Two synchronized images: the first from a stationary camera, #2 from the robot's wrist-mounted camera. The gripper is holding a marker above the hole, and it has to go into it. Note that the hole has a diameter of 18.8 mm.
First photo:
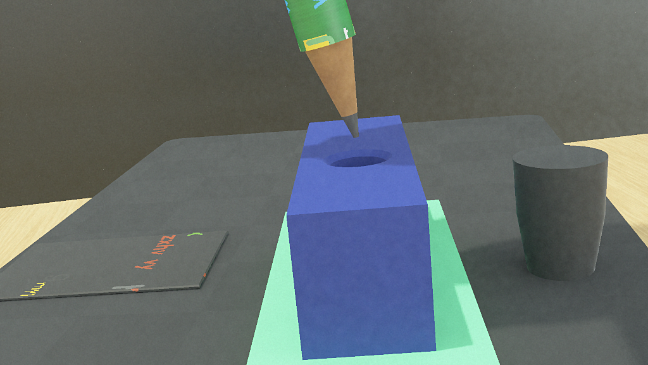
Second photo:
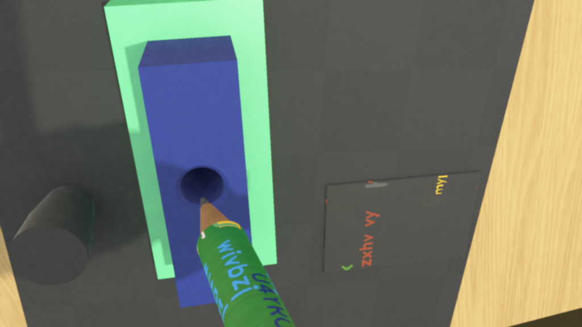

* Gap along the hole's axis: 6.8 mm
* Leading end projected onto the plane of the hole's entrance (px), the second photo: [202, 191]
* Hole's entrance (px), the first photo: [357, 157]
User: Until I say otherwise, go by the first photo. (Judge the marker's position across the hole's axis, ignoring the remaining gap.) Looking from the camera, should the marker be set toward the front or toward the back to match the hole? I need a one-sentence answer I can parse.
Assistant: It should be set toward the front.
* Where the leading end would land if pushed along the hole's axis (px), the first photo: [357, 156]
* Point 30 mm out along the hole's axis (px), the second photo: [203, 228]
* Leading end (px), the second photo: [202, 199]
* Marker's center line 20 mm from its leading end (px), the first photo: [338, 78]
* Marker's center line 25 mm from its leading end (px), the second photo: [217, 231]
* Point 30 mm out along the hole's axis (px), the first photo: [350, 67]
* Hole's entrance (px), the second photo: [202, 188]
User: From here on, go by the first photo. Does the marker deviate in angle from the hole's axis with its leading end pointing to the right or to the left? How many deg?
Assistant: 12° right
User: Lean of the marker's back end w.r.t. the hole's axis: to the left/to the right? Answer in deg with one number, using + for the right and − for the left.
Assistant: -12
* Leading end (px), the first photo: [356, 137]
